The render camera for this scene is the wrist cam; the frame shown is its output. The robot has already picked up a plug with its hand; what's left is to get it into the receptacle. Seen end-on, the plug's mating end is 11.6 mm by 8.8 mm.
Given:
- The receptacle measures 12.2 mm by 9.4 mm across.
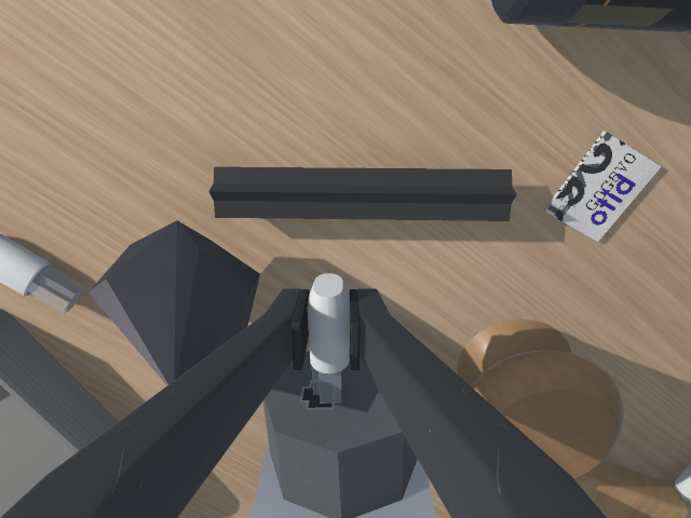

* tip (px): [330, 389]
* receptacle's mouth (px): [321, 394]
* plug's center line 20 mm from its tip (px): [329, 342]
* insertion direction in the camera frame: [0.03, 0.91, 0.41]
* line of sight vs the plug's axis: 42°
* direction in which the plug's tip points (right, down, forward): [0.00, 0.84, 0.53]
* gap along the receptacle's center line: 1.1 mm
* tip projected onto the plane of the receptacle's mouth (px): [331, 392]
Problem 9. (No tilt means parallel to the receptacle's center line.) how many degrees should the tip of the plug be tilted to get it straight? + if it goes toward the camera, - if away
+9°
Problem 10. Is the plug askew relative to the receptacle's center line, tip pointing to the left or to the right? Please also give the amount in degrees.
left, 1°
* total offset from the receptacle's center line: 3.1 mm
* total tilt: 9°
